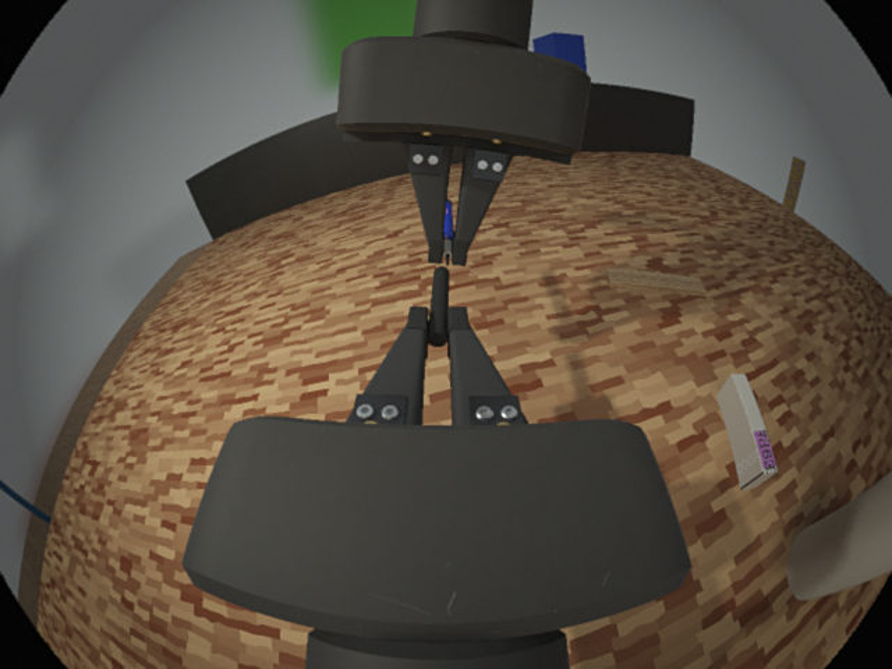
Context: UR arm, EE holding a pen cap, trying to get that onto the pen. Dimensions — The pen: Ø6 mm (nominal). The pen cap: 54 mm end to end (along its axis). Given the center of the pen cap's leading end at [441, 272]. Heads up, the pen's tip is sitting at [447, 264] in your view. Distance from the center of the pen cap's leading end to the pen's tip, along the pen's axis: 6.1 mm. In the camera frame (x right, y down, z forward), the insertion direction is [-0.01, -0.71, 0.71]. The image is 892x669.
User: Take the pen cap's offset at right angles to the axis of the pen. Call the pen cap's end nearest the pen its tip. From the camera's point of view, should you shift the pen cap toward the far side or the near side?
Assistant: The near side
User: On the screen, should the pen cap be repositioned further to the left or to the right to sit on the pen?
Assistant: It should be repositioned further to the right.
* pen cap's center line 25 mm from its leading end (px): [439, 299]
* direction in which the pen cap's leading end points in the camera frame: [0.02, -0.70, 0.72]
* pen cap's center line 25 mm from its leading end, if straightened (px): [441, 300]
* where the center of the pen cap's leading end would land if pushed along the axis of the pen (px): [441, 266]
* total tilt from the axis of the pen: 2 deg
